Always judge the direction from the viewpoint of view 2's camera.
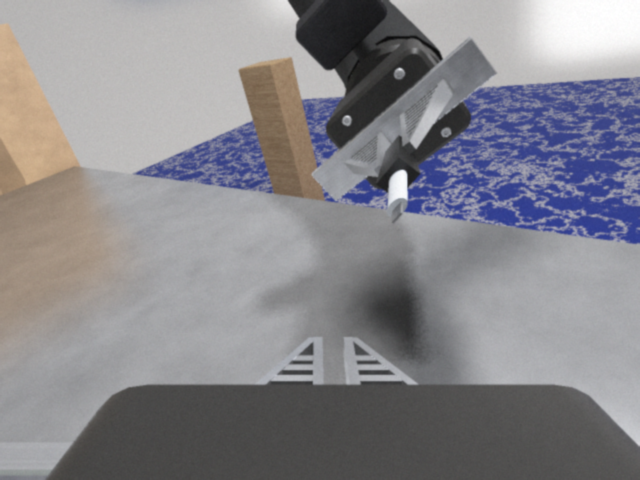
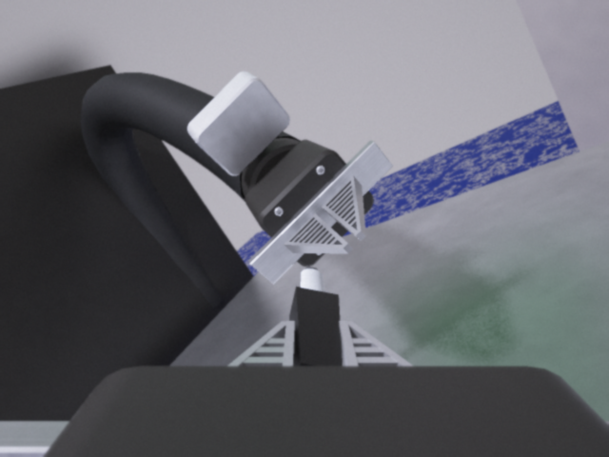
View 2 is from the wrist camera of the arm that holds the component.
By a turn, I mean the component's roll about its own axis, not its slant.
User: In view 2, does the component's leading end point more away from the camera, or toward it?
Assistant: away
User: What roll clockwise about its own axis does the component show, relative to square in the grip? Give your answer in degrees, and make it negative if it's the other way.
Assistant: 12
